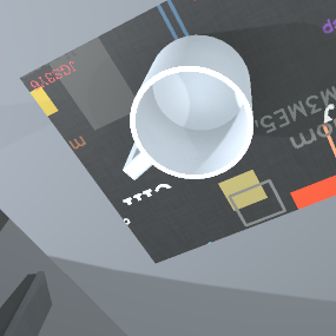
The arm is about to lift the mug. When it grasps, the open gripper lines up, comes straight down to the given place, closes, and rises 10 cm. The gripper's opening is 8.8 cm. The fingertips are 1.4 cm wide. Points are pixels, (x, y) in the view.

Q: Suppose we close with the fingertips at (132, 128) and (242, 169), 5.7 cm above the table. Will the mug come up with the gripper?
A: Yes
